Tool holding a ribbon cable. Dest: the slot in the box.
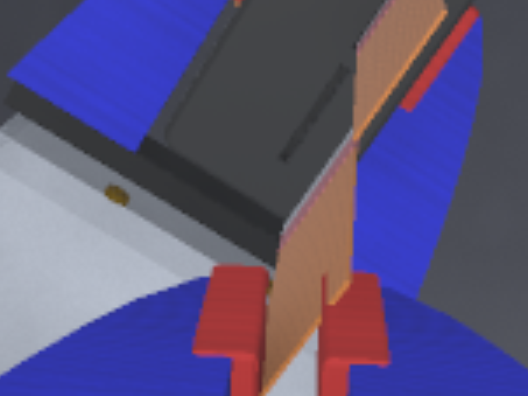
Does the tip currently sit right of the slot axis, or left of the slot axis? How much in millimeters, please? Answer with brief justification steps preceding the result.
Tip at (320, 178), slot at (313, 115)
Gap along the axis ≈ 26.6 mm
Pushed straight in, it lands at (327, 124)
Its miss has a component of 15.6 px right
Scale that way ≈ 5.73 px/mm
Offset = 15.6 / 5.73 = 2.7 mm
Answer: 2.7 mm right

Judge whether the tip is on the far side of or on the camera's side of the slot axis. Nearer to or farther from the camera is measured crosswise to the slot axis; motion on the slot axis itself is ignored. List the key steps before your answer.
Tip at (320, 178), slot at (313, 115)
Gap along the axis ≈ 26.6 mm
Pushed straight in, it lands at (327, 124)
Its miss has a component of 6.9 px away from the camera
Scale that way ≈ 5.51 px/mm
Offset = 6.9 / 5.51 = 1.3 mm
Answer: far side

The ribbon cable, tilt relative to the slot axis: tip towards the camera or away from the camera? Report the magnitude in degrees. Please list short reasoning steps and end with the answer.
Tip at (320, 178)
50 mm back along its center line: (298, 339)
If it were straight, that would be at (299, 342)
The difference has a component of 2.2 px towards the camera
At about 8.12 px/mm, that's 2.2 / 8.12 = 0.3 mm
Its tail end leans asin(0.3 / 50) = 0° that way
Answer: 0°

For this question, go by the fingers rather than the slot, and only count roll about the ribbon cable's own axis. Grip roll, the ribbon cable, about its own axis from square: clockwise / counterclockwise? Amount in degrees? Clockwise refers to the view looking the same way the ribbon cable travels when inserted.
30° clockwise
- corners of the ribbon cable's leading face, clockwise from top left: (354, 125), (359, 128), (289, 229), (283, 225)
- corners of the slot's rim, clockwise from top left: (341, 65), (349, 70), (286, 163), (278, 158)
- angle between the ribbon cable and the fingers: 5°
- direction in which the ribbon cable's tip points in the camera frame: [0.07, -0.40, 0.91]
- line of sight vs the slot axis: 17°
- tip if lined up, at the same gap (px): (304, 167)
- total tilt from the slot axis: 0°
